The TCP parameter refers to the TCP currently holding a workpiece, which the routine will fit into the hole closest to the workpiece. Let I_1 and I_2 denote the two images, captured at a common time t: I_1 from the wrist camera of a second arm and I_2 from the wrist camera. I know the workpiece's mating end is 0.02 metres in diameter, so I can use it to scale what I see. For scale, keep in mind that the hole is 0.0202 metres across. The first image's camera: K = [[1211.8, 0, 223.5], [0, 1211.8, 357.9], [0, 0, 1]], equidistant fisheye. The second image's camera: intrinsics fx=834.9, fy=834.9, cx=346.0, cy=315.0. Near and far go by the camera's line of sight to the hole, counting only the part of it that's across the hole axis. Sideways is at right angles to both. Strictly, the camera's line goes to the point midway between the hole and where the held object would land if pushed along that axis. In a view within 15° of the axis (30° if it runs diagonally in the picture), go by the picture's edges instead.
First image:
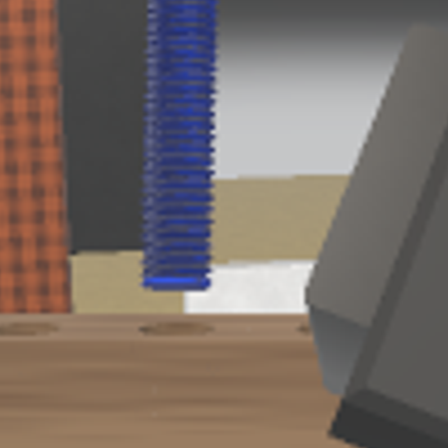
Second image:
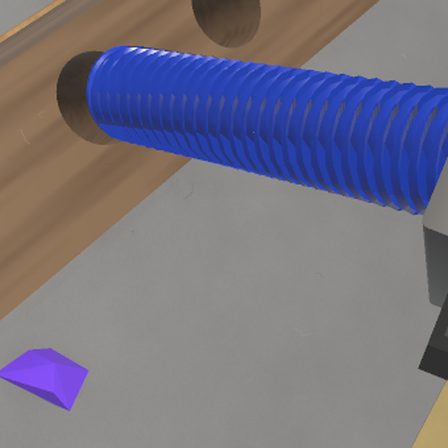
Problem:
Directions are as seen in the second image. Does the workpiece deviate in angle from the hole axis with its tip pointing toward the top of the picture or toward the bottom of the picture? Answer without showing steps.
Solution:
Up
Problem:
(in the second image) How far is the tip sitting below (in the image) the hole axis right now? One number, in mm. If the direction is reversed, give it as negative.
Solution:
+0.1
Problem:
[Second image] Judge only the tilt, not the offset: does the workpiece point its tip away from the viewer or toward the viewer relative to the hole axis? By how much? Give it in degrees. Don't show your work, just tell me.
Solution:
Toward, 5°
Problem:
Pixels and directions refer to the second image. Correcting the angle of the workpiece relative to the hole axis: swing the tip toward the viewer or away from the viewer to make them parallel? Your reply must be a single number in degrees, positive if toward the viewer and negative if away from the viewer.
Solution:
-5
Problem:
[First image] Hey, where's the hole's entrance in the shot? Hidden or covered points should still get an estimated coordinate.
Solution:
[177, 328]
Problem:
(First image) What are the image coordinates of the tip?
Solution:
[176, 287]
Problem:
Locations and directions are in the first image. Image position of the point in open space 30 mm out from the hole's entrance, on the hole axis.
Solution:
[174, 217]
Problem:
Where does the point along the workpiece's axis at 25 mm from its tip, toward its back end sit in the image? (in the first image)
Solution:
[178, 195]
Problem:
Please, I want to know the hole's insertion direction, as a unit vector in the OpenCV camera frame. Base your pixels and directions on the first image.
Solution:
[0.01, 0.98, 0.21]
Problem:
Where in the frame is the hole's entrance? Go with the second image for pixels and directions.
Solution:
[101, 98]
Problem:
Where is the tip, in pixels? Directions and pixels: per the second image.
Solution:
[124, 92]
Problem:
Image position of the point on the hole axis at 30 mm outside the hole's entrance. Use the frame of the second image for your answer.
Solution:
[170, 80]
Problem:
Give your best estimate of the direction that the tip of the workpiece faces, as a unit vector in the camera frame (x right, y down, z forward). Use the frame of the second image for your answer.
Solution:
[-0.76, -0.28, 0.59]
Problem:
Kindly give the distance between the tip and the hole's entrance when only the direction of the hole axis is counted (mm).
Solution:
11.1 mm
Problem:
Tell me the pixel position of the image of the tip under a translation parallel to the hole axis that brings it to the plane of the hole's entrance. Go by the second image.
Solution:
[101, 98]
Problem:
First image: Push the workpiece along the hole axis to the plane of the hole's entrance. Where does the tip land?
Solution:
[177, 328]
